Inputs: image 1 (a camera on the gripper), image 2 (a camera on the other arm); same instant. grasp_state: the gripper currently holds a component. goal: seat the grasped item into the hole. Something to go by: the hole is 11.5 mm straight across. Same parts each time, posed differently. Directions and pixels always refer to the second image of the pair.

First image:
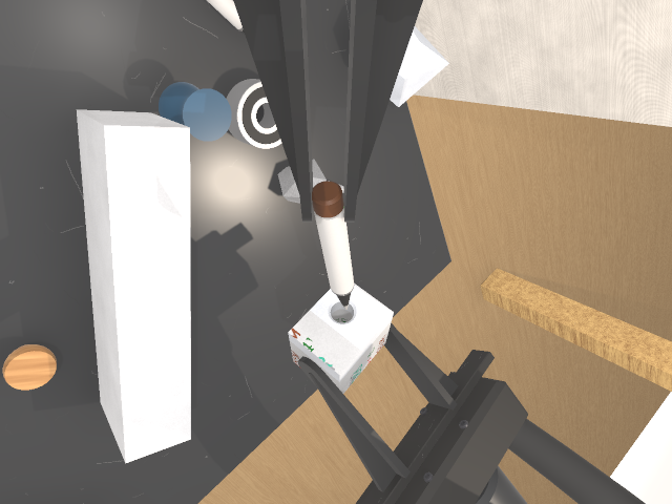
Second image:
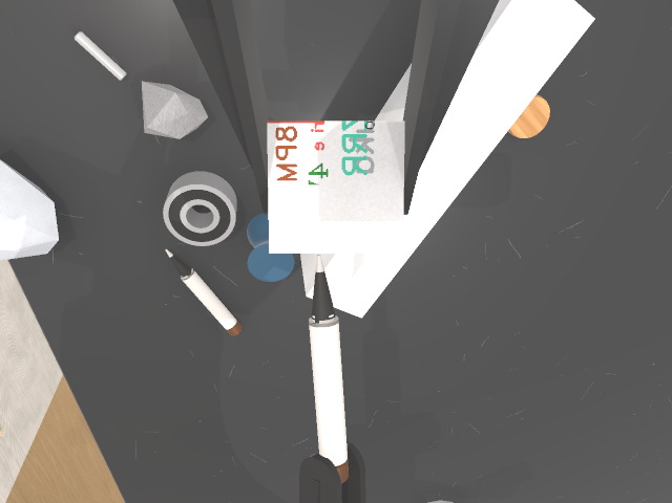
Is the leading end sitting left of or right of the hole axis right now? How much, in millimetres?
left, 1.2 mm
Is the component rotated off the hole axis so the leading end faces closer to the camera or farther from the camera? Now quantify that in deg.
closer, 5 degrees

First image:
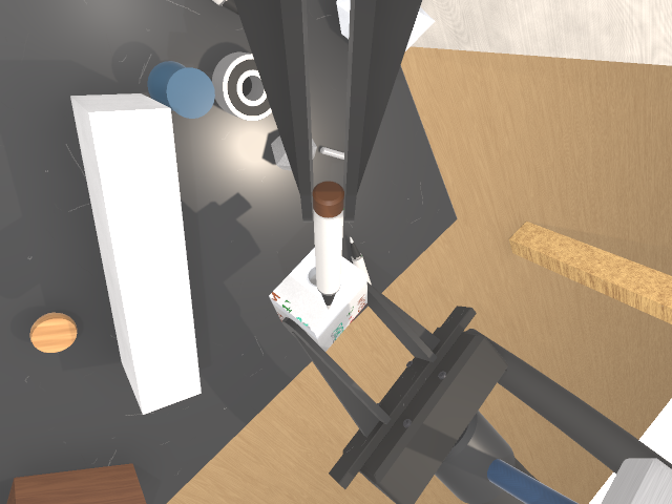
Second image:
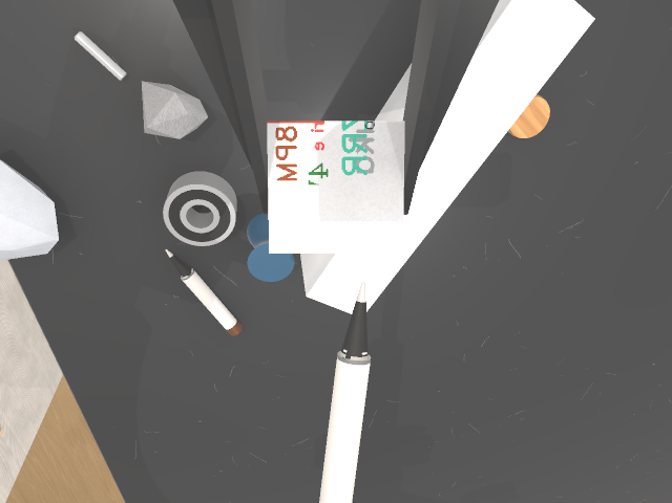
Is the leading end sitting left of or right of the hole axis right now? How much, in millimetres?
right, 13.4 mm
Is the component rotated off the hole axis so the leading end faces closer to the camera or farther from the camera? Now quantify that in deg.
farther, 1 degree

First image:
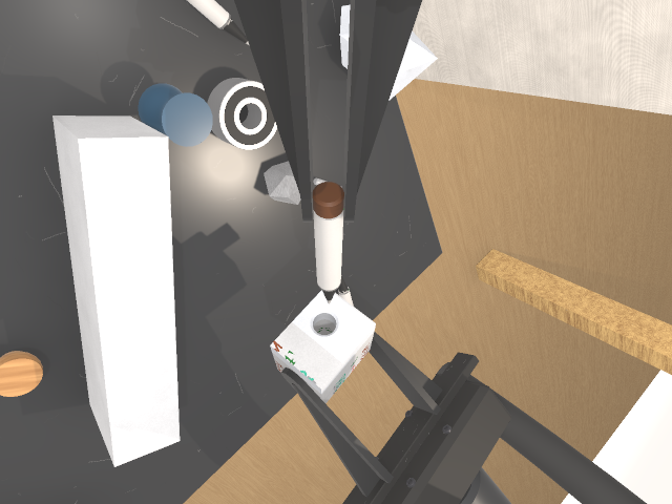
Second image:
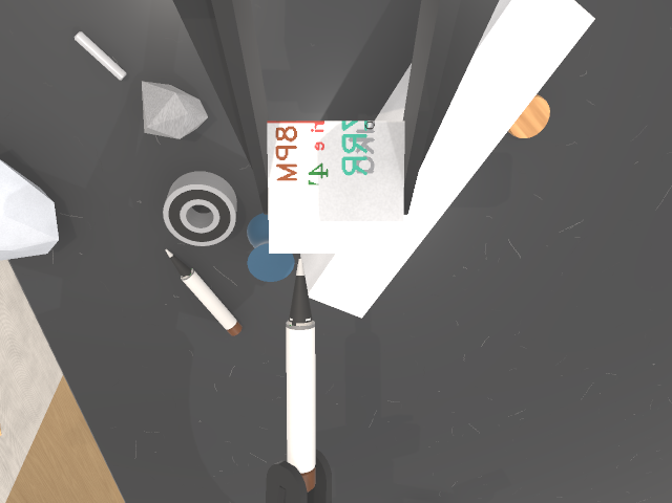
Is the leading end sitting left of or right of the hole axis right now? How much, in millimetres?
left, 7.7 mm
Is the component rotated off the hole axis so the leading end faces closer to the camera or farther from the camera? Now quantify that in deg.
closer, 1 degree

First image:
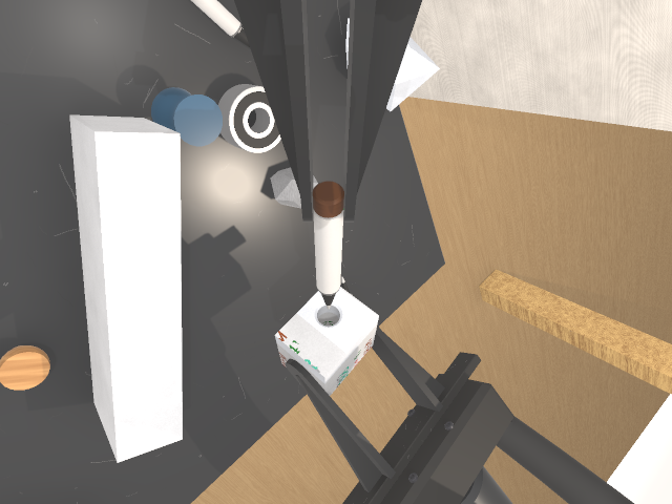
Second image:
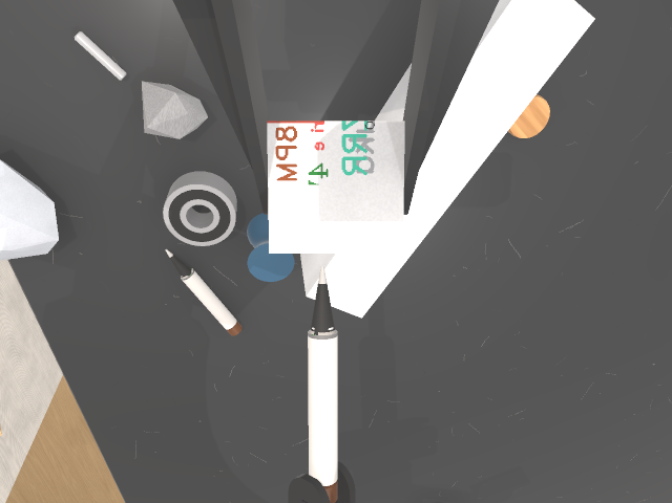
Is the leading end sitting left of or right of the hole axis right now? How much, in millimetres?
0.0 mm
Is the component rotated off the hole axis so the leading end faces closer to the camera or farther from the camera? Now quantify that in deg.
0 degrees

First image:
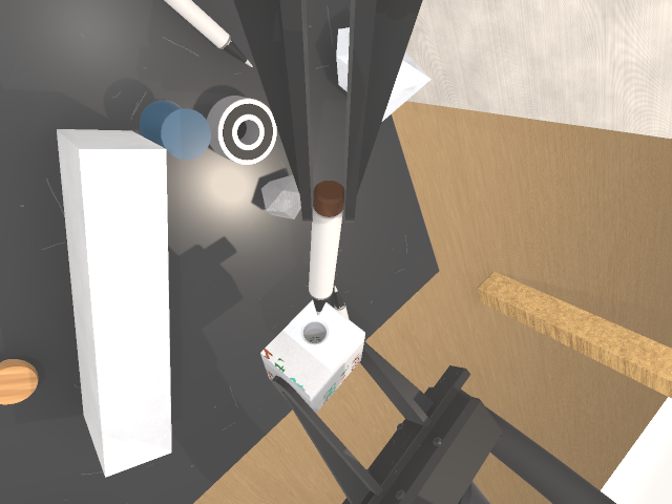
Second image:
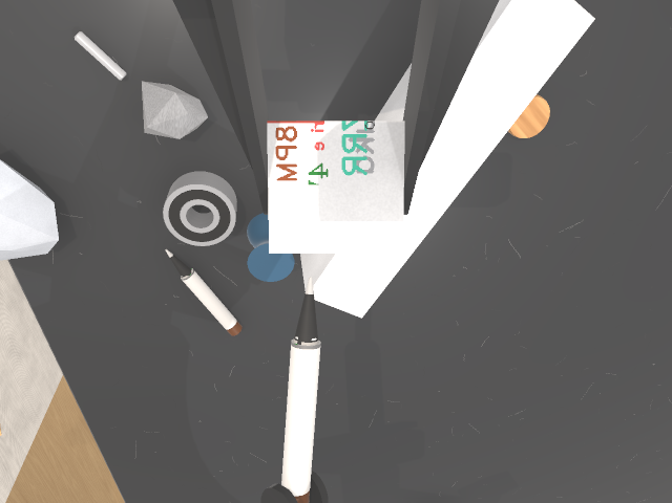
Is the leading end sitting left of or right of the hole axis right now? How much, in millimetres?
left, 4.1 mm
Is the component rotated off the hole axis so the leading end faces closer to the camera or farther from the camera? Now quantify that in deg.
farther, 1 degree

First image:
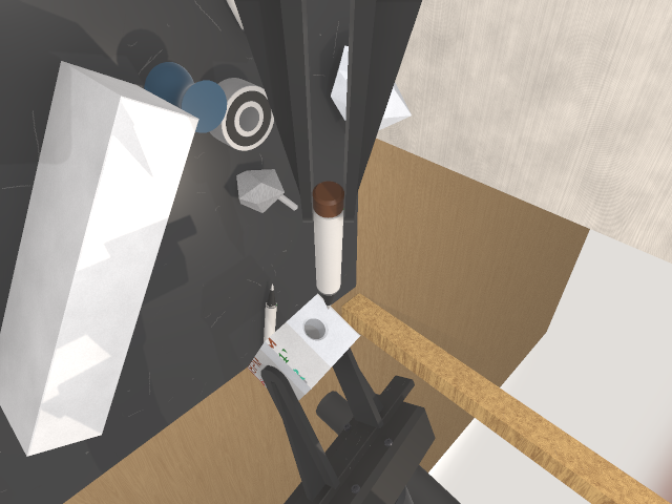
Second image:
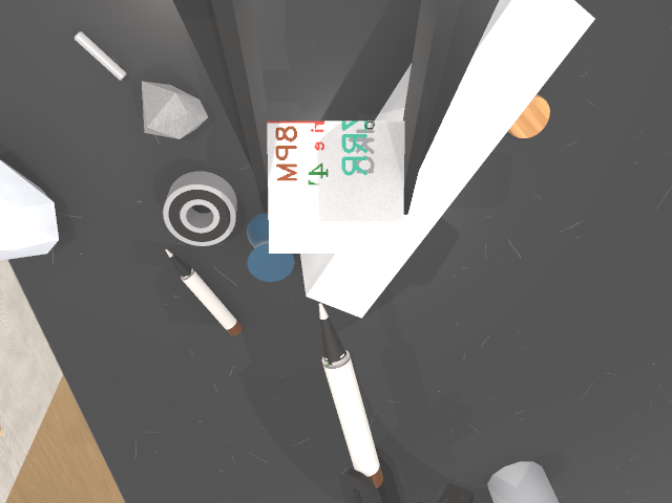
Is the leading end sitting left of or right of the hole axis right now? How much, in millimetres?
left, 0.9 mm
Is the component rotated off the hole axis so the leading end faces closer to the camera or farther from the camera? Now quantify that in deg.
closer, 15 degrees
